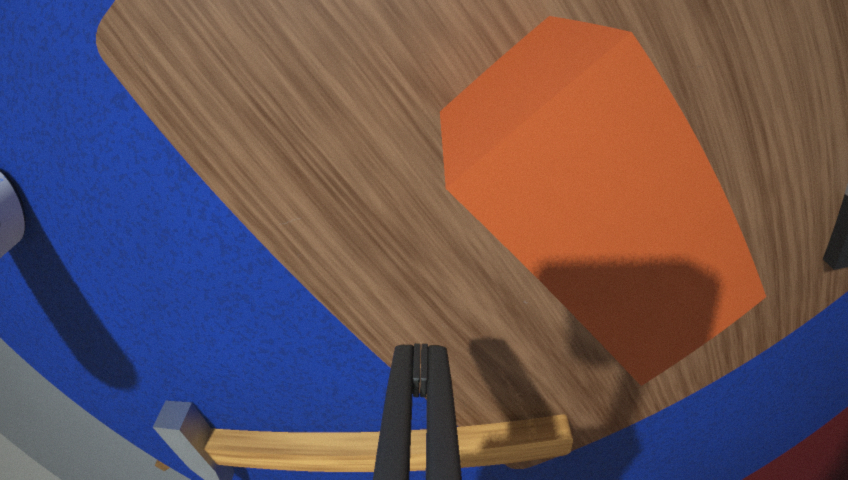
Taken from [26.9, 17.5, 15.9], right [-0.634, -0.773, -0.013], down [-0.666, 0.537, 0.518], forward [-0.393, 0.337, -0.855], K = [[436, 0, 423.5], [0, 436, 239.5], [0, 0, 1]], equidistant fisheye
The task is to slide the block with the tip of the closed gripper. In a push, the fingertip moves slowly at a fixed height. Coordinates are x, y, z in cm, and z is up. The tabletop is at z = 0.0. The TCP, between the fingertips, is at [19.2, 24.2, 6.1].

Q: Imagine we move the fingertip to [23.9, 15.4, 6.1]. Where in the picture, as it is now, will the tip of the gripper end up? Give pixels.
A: [586, 52]

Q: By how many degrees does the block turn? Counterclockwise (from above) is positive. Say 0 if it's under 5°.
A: -41
